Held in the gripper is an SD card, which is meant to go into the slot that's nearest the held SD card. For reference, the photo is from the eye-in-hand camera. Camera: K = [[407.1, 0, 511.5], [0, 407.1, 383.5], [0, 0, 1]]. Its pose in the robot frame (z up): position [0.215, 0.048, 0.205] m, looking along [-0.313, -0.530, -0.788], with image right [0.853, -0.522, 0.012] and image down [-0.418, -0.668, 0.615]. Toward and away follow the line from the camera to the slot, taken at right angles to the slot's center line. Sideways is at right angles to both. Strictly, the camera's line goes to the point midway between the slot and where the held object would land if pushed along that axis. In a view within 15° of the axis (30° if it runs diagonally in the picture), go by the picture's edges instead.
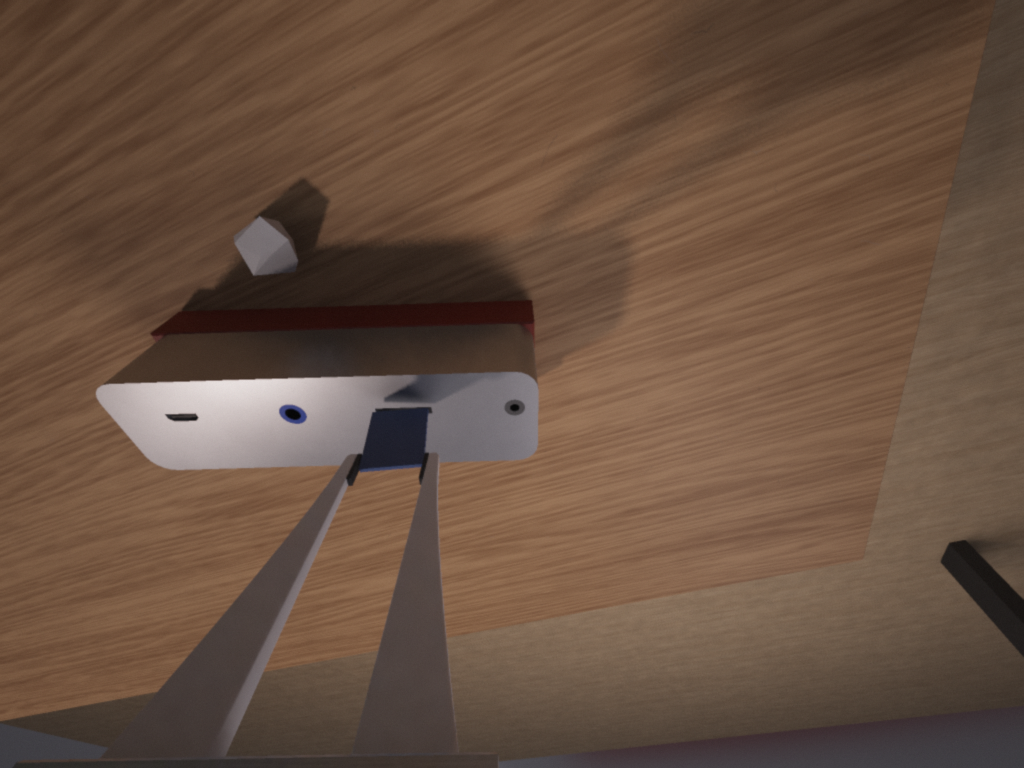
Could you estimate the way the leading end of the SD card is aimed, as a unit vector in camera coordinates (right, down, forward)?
[-0.11, -0.62, 0.78]
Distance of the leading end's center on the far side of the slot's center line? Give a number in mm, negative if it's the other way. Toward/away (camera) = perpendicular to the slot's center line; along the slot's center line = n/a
-3.4
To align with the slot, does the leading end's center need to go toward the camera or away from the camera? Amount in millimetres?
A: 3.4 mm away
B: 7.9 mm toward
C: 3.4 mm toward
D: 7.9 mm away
A
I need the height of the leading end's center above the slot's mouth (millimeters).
4.3 mm
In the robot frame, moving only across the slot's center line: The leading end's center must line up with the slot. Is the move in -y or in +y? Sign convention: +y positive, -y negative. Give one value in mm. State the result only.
-3.0
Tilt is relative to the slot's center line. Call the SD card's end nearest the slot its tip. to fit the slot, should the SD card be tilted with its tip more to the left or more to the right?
right
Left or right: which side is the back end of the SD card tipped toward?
Right
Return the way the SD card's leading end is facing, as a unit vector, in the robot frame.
[-0.07, 0.06, -1.00]
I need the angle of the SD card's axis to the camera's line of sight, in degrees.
43°
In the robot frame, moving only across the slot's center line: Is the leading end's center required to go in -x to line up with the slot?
Yes
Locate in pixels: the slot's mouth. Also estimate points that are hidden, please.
[403, 410]
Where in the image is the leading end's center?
[400, 411]
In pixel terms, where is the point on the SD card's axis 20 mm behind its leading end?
[395, 444]
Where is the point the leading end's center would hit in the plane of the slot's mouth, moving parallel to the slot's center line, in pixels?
[402, 404]
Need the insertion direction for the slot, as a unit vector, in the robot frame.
[0.00, 0.00, -1.00]
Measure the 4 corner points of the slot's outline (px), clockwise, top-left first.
[374, 408], [431, 407], [432, 413], [376, 414]
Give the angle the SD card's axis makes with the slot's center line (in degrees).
5°
